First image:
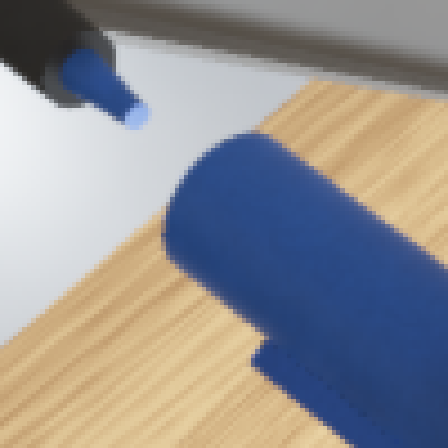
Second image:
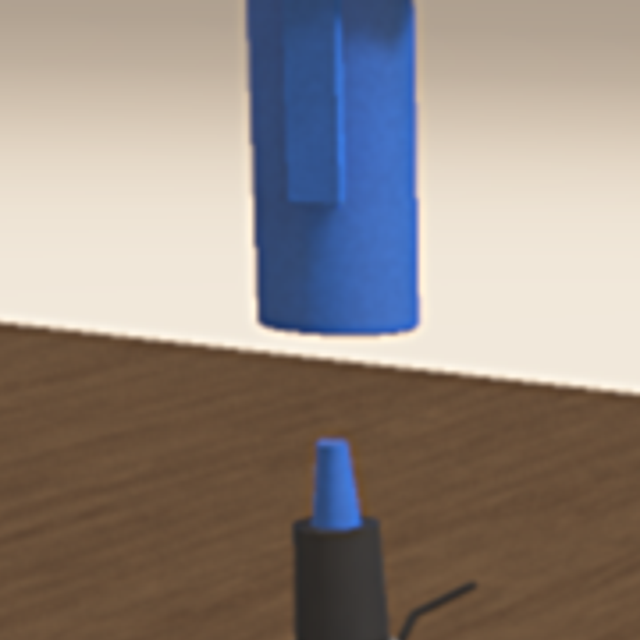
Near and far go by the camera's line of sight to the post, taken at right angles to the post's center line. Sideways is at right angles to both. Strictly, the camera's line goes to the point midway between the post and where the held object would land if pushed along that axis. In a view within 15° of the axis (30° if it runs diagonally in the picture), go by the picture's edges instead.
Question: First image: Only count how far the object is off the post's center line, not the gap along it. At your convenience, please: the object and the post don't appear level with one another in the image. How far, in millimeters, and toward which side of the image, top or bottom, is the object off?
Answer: Toward the bottom, 0.9 mm

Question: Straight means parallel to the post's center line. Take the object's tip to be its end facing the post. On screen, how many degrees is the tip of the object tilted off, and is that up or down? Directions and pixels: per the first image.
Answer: 2°, down

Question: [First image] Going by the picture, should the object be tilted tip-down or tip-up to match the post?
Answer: tip-up

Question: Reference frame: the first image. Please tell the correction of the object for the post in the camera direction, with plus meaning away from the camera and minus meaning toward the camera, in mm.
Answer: -1.4 mm
